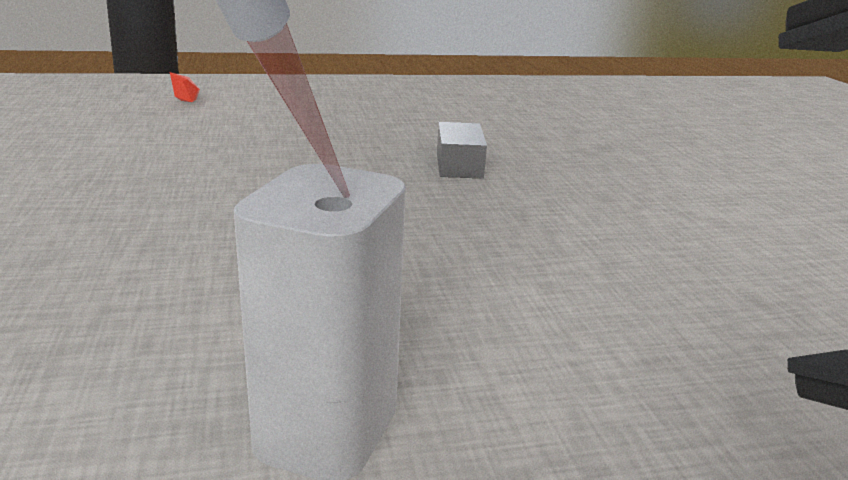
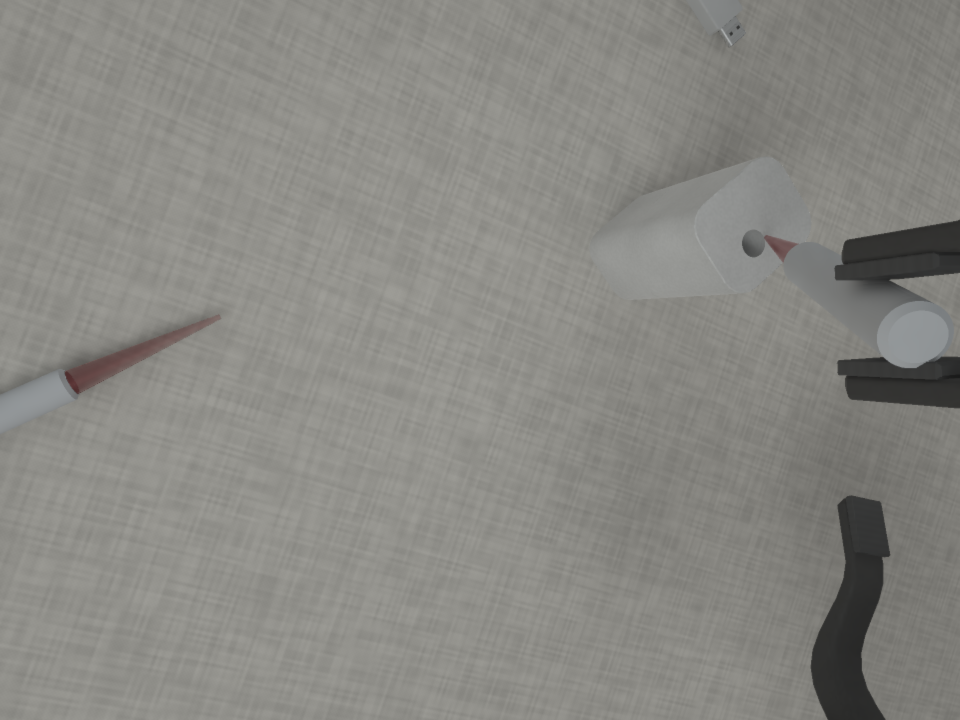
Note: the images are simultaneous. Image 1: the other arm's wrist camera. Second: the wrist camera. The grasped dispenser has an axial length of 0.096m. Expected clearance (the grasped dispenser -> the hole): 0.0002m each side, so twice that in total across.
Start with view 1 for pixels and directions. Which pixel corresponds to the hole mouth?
(333, 203)
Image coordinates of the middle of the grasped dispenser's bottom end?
(346, 195)
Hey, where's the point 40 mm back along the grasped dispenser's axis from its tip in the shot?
(263, 24)
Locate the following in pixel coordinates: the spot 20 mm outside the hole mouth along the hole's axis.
(332, 99)
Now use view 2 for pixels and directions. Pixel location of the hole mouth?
(753, 243)
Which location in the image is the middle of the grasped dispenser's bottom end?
(766, 237)
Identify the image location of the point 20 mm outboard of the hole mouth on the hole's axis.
(813, 234)
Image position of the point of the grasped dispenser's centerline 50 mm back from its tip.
(819, 272)
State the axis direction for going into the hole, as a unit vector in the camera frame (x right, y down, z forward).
[-0.31, -0.05, 0.95]
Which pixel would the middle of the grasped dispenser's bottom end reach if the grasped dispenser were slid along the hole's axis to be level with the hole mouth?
(765, 237)
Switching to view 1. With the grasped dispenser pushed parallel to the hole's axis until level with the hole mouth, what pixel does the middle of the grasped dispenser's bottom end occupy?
(346, 197)
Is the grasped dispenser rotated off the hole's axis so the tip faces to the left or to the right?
Right
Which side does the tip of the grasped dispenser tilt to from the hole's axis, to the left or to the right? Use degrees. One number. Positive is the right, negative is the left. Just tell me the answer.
+18
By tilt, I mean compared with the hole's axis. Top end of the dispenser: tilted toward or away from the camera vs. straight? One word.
toward
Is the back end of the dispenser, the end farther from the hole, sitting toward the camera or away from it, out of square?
Toward the camera
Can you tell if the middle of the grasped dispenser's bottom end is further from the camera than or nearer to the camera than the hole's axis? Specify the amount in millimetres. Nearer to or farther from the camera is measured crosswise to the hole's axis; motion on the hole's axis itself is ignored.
Further, 3.0 mm
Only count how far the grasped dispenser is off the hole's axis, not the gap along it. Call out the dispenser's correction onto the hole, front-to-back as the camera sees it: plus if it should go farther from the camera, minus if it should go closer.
-3.0 mm
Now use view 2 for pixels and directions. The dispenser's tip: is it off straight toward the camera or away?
Away, by 31°.
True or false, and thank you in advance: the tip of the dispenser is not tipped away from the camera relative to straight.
False
